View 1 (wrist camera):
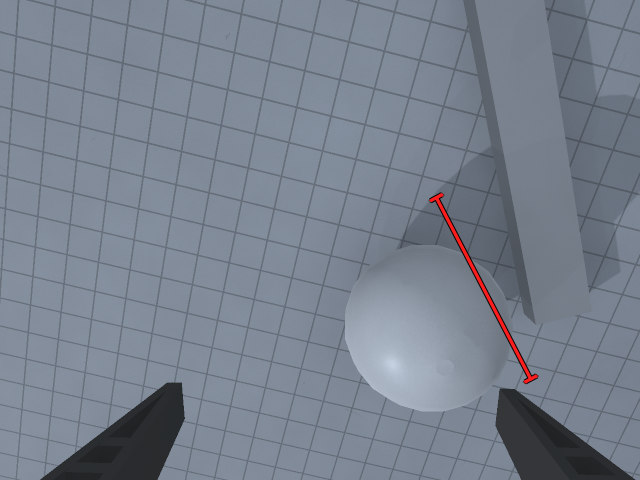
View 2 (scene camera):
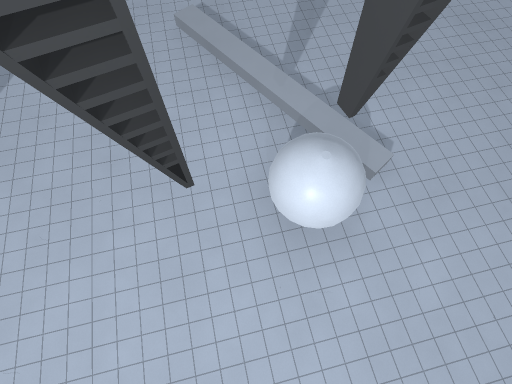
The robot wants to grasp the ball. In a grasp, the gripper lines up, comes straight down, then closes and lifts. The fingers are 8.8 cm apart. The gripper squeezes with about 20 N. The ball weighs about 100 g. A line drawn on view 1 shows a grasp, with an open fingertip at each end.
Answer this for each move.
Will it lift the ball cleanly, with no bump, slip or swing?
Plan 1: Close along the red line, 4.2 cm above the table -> No.
